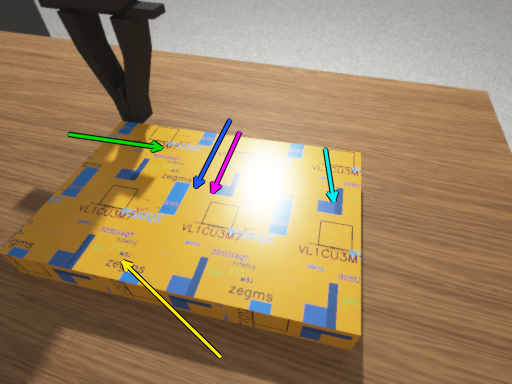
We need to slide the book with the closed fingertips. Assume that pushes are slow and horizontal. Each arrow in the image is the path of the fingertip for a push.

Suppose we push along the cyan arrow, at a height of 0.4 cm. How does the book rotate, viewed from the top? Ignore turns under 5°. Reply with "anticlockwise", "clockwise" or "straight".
clockwise
